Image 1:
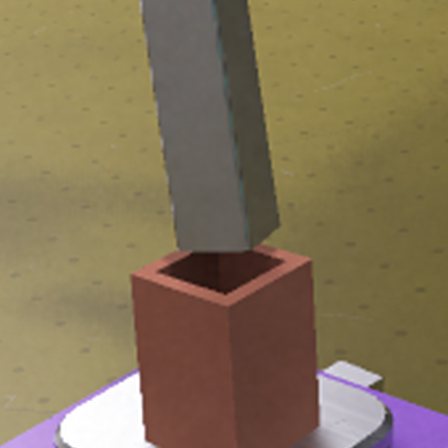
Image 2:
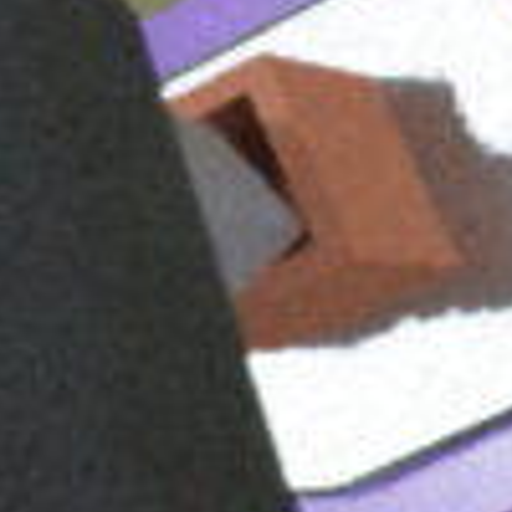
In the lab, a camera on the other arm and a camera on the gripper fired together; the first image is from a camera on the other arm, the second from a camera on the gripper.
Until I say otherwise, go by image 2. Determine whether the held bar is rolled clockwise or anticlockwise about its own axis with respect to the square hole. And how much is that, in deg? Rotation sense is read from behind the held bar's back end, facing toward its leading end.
anticlockwise, 18°
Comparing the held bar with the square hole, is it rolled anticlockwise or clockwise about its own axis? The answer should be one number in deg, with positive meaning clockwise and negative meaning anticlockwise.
-18
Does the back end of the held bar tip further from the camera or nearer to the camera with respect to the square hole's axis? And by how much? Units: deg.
nearer, 8°
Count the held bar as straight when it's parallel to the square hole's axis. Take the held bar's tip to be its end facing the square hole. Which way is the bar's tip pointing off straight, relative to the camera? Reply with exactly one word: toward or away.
away
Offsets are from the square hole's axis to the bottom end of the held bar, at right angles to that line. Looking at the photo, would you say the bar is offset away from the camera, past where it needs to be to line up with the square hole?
No
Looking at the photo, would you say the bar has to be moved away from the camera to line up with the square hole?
Yes
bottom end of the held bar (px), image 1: [229, 237]
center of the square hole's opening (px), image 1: [221, 266]
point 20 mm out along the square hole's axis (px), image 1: [210, 110]
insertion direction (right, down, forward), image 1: [0.06, 0.97, 0.24]
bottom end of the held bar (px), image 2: [204, 225]
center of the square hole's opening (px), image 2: [210, 202]
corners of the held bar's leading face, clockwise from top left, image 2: [103, 220], [207, 120], [307, 229], [200, 331]
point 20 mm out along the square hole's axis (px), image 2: [92, 190]
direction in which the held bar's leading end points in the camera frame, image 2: [0.36, 0.21, 0.91]
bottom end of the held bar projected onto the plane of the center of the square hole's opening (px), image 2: [221, 226]
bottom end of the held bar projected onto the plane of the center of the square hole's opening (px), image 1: [231, 261]
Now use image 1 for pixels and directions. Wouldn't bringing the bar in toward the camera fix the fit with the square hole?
Yes
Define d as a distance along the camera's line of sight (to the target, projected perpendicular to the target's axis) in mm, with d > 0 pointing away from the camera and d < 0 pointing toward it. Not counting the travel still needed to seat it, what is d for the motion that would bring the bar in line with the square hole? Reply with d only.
-1.3
